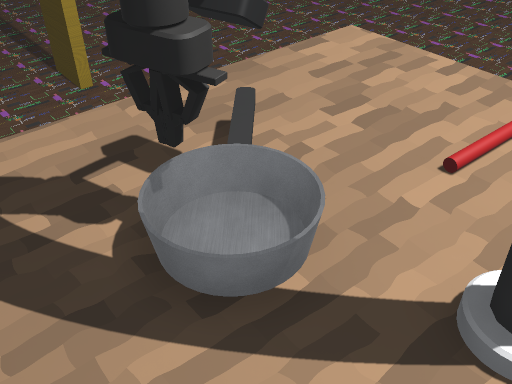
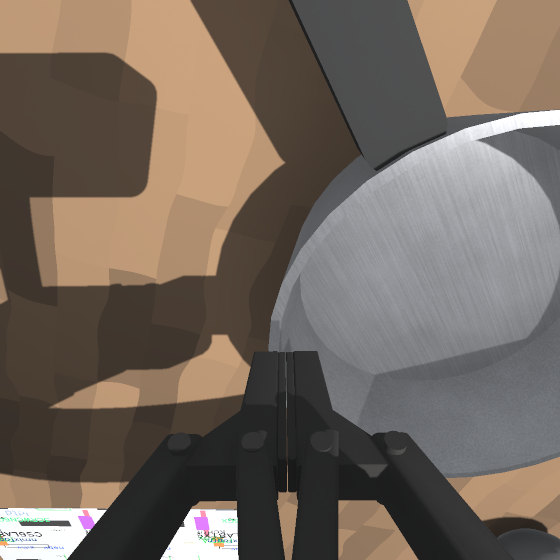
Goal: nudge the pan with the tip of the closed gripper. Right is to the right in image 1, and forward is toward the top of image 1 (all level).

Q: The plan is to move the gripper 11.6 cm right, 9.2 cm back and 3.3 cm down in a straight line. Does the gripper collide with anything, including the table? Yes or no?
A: Yes
